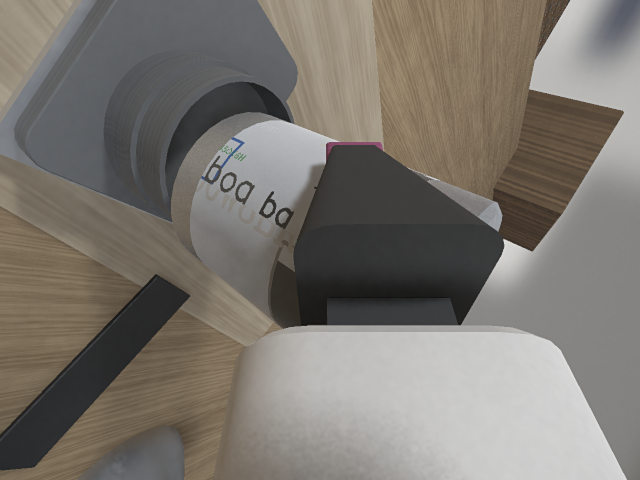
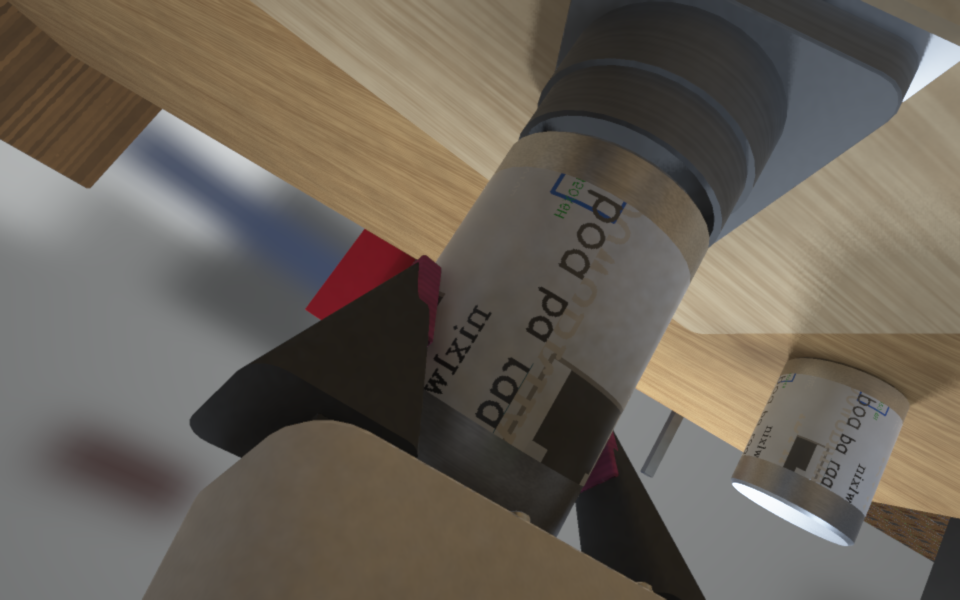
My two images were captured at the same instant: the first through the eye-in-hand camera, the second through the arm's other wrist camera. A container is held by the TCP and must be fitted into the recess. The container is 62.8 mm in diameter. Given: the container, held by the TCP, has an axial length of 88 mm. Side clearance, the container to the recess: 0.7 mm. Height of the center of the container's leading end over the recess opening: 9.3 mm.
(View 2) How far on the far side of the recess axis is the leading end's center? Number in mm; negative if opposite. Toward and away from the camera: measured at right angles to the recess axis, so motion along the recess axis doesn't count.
-8.8

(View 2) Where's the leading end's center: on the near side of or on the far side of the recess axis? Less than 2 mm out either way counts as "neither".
near side

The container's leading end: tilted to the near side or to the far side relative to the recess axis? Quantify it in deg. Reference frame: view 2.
near side, 1°

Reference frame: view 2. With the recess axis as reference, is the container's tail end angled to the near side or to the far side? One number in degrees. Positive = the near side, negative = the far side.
-1

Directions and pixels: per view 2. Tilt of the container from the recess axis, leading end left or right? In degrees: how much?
left, 1°

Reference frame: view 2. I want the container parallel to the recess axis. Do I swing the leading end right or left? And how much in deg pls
right, 1°
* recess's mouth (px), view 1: (239, 164)
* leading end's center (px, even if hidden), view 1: (242, 191)
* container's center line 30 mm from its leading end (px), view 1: (295, 222)
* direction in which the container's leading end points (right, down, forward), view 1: [-0.75, -0.44, 0.49]
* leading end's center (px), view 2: (601, 205)
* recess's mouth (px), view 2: (609, 195)
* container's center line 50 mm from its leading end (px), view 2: (515, 351)
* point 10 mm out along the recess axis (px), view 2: (594, 219)
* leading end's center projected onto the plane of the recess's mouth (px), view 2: (616, 181)
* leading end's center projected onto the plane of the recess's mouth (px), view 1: (228, 182)
